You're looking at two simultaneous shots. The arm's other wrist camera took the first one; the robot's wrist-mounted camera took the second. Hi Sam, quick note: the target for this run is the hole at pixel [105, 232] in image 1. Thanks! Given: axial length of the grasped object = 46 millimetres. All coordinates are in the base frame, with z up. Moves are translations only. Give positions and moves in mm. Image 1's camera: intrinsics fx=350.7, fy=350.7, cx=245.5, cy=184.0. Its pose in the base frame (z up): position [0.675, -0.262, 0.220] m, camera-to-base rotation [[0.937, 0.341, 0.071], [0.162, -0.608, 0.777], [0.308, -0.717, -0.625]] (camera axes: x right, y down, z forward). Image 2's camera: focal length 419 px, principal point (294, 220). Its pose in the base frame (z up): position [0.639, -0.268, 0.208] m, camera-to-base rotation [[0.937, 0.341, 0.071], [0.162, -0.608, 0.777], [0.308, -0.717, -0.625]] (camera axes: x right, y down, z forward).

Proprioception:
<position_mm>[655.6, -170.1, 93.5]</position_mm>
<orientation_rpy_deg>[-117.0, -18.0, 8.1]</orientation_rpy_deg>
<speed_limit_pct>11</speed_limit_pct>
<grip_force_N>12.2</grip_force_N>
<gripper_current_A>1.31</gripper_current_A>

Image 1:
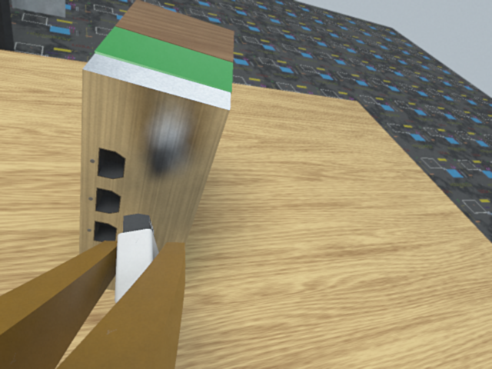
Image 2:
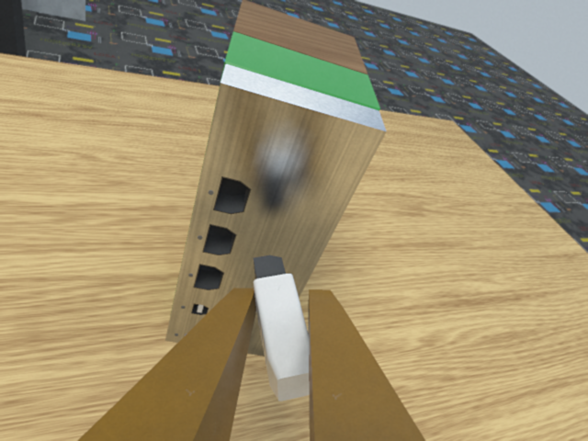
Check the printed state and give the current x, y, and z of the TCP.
[655.6, -170.1, 93.5]

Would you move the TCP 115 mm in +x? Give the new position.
[770.6, -170.1, 93.5]

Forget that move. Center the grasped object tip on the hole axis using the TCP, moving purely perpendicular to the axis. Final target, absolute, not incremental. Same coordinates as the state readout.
[637.5, -173.6, 57.3]

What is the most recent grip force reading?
12.2 N
